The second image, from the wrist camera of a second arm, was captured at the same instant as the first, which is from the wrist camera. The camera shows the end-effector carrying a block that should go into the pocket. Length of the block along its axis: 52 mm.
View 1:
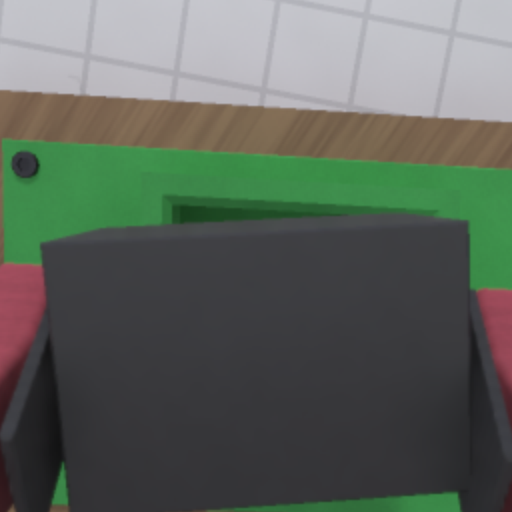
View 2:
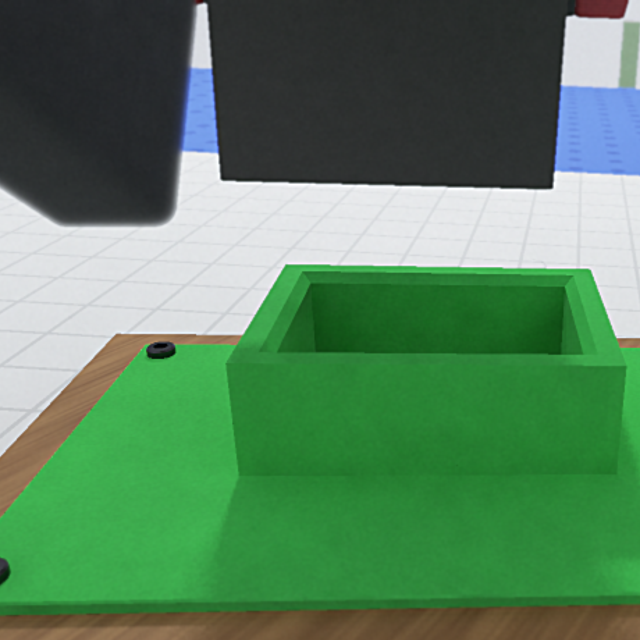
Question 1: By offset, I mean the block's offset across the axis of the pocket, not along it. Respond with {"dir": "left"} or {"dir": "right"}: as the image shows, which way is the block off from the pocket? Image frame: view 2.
{"dir": "left"}
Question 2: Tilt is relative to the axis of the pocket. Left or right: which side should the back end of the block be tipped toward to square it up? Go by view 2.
Left
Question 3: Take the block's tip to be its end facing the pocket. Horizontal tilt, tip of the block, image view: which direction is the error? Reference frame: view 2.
Left
